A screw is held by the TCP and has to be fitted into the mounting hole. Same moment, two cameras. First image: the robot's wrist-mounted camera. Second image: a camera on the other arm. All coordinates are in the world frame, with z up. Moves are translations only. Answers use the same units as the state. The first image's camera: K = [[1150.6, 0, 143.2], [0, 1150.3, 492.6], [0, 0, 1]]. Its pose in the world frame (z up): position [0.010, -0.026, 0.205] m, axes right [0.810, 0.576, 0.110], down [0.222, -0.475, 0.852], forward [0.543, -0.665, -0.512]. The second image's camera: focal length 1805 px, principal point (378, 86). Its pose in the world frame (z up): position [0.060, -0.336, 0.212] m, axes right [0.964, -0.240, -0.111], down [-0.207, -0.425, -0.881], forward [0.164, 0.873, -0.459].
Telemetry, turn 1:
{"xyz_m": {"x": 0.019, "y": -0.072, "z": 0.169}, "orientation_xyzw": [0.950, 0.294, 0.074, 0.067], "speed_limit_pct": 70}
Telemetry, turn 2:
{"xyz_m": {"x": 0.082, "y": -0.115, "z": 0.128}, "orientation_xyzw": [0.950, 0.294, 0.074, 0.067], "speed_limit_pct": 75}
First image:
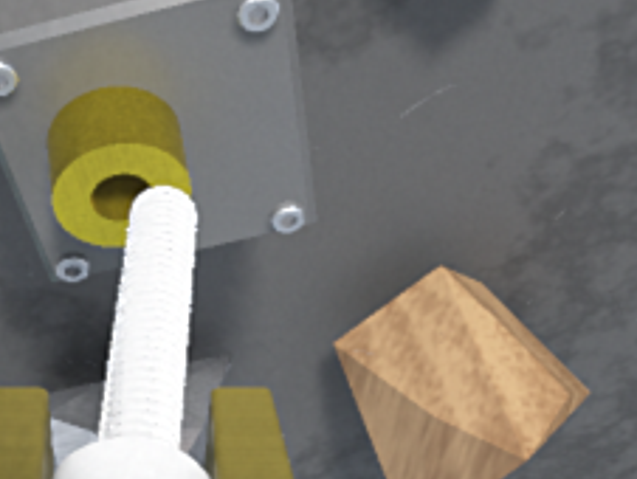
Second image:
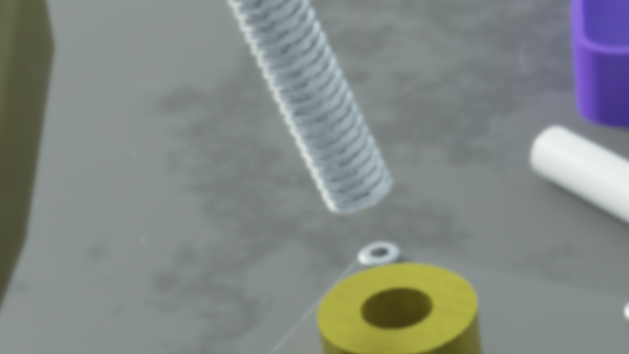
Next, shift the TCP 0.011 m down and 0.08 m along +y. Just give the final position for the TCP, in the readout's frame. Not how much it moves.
{"x": 0.082, "y": -0.035, "z": 0.117}
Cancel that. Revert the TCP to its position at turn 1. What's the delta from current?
{"x": -0.063, "y": 0.043, "z": 0.041}
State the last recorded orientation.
[0.950, 0.294, 0.074, 0.067]
